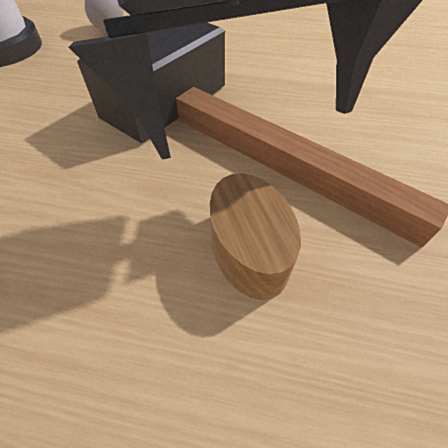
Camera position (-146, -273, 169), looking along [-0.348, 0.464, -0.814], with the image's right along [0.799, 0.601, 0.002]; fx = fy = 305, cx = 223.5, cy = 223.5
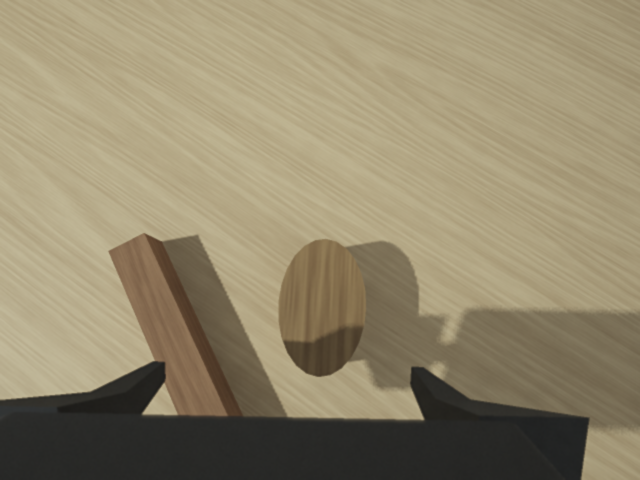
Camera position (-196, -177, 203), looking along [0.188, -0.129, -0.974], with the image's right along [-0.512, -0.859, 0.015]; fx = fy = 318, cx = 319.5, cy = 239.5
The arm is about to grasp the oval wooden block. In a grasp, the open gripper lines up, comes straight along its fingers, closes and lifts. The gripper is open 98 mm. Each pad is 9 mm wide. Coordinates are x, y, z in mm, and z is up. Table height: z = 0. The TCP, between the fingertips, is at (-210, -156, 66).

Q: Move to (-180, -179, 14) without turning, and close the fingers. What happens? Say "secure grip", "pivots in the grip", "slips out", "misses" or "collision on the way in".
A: secure grip

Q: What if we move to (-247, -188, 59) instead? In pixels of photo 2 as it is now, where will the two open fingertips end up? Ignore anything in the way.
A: (281, 406) and (516, 411)
